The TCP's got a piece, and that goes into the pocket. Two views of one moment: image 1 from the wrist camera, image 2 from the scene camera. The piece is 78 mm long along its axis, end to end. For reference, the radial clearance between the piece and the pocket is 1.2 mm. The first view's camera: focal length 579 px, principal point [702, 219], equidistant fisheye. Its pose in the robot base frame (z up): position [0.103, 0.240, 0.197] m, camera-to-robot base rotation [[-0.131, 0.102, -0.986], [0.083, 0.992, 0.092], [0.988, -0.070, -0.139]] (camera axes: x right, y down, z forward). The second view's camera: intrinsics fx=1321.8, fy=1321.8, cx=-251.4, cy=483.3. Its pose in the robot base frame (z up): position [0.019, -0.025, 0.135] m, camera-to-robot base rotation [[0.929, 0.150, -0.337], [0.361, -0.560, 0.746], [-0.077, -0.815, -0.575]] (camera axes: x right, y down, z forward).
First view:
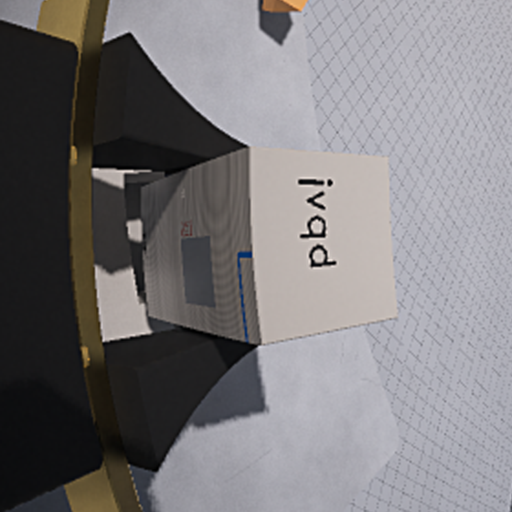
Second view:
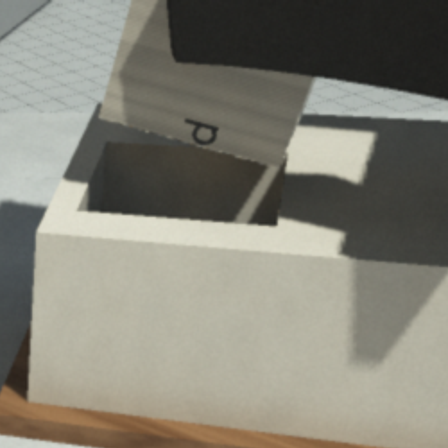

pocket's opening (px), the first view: [177, 231]
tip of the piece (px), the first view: [193, 248]
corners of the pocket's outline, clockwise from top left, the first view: [123, 173], [215, 167], [228, 281], [139, 304]
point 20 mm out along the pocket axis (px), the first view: [208, 227]
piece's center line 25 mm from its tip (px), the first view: [224, 247]
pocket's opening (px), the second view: [185, 181]
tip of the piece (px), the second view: [204, 113]
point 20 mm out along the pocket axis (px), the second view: [197, 83]
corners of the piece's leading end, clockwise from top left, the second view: [139, 64], [305, 108], [278, 169], [98, 118]
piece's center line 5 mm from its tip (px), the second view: [212, 89]
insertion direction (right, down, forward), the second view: [0.08, 0.81, 0.57]
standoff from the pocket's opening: 1.2 cm
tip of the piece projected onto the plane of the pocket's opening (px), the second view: [197, 171]
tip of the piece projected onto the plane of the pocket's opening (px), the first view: [175, 250]
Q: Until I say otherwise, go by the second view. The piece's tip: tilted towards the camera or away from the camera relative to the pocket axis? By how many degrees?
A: 0.9 deg away
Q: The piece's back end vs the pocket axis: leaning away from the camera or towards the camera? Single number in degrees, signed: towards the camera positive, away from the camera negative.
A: 0.9
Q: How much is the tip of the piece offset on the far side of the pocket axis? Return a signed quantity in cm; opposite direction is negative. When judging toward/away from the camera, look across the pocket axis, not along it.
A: 0.5
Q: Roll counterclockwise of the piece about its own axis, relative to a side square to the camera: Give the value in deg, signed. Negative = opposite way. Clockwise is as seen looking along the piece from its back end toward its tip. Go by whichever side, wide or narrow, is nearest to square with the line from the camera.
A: -4.6
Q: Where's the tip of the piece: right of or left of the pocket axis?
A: right
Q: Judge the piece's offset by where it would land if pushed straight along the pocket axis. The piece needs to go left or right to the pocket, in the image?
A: Left
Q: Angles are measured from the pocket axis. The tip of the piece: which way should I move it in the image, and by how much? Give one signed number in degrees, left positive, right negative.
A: -10.9°
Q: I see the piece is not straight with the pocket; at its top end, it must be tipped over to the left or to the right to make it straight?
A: It must be tipped to the left.
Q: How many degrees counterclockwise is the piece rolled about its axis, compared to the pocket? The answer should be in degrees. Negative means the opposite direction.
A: -5.3
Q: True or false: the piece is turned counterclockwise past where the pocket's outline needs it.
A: False
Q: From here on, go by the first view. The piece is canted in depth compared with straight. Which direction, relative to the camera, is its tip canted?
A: Away from the camera
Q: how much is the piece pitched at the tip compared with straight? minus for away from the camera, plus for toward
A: -10.9°
